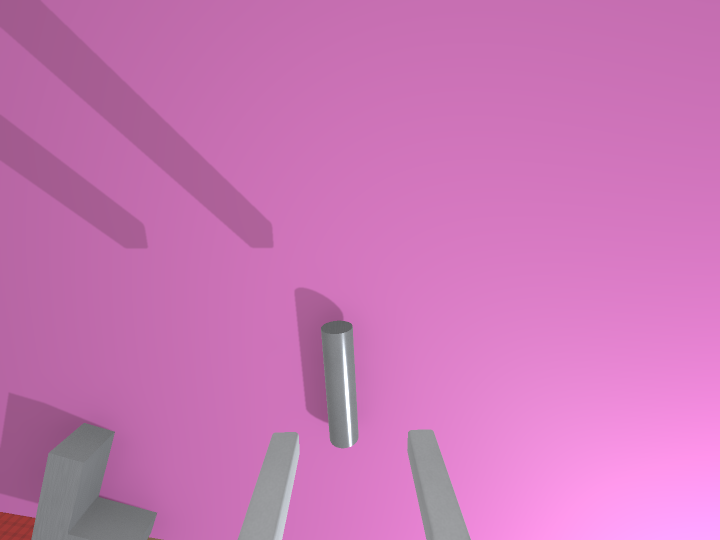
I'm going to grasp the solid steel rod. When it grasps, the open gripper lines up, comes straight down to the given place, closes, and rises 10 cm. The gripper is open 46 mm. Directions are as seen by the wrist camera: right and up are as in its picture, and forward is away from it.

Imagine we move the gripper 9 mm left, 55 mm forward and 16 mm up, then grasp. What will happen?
It's held firmly, and lifts cleanly.

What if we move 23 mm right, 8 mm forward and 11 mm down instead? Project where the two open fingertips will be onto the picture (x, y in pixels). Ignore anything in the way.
[353, 457] and [454, 454]

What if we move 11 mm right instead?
[325, 442] and [433, 440]

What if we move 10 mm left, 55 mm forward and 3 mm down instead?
[300, 397] and [376, 396]

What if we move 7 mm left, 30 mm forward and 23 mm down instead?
[296, 455] and [384, 453]

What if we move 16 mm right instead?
[337, 442] and [444, 440]

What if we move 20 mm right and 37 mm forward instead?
[350, 404] and [433, 403]

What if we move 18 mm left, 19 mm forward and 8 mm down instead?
[271, 437] and [365, 435]

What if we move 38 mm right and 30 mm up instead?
[388, 372] and [495, 371]
